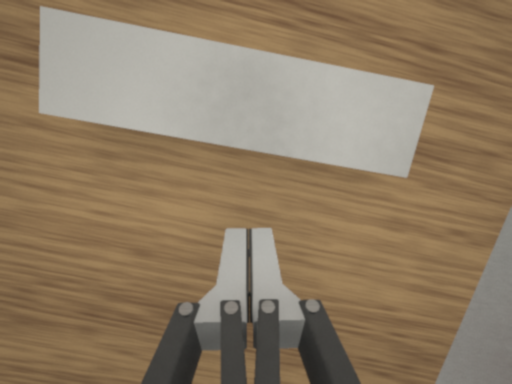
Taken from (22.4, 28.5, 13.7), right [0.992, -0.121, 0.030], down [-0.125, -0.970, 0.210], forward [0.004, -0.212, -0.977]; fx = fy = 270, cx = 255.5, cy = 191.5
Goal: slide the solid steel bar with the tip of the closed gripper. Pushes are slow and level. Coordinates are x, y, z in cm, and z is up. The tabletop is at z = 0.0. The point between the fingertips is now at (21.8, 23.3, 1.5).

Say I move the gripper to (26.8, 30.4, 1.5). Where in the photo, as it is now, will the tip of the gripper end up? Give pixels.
(345, 76)

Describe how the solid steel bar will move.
It slides, and turns counterclockwise by about 35° (seen from above).

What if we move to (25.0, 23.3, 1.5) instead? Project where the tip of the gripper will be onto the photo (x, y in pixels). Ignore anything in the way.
(315, 236)

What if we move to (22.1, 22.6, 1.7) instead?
(256, 258)

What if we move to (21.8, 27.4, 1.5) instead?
(237, 160)
